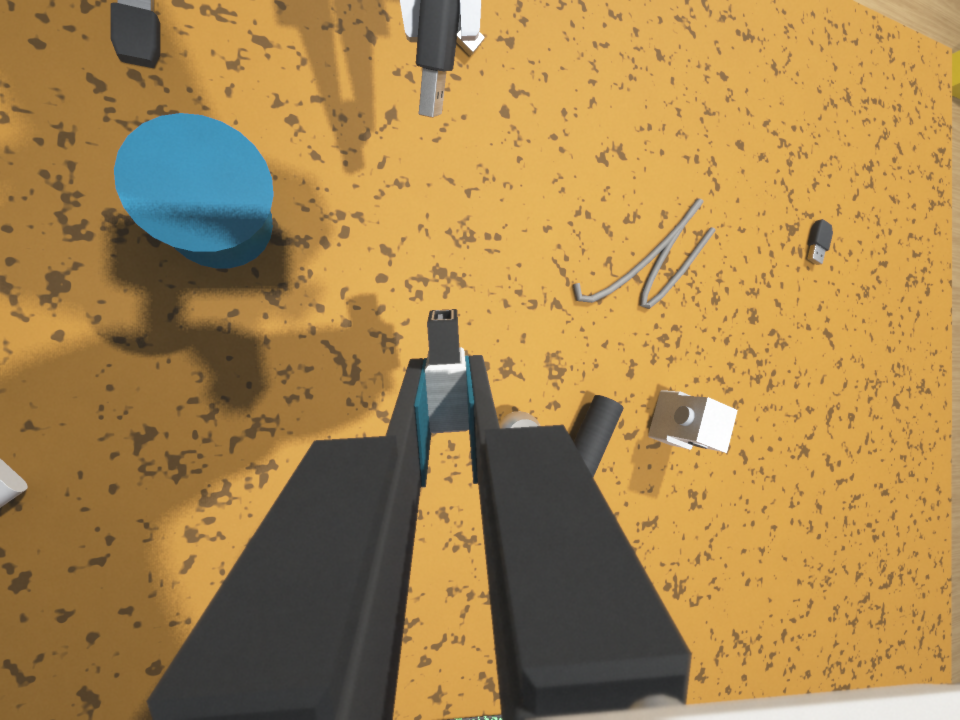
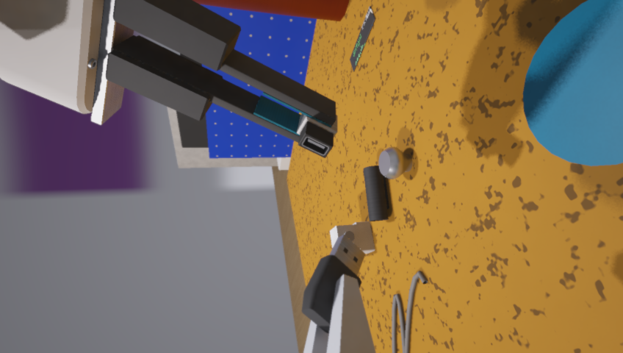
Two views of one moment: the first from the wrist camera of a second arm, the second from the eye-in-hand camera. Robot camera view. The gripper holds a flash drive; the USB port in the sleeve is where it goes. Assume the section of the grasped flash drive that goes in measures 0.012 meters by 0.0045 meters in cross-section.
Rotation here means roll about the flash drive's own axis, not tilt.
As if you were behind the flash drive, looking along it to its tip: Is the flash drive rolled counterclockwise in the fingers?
no

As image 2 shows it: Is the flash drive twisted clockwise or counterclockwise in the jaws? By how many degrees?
13° clockwise
